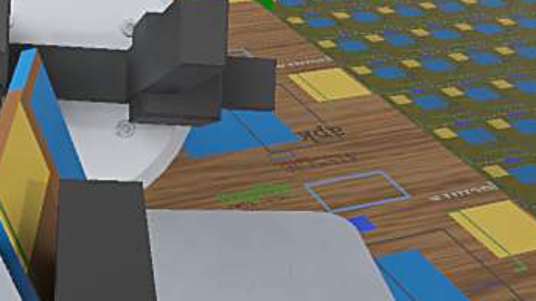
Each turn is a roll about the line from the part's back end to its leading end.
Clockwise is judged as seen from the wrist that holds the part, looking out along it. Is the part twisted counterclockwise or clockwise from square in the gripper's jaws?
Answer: Counterclockwise
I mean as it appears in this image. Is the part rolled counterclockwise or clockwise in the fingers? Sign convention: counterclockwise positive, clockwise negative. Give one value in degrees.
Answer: 21
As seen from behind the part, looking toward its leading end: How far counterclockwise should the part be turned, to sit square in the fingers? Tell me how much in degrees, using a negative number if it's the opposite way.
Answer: -21
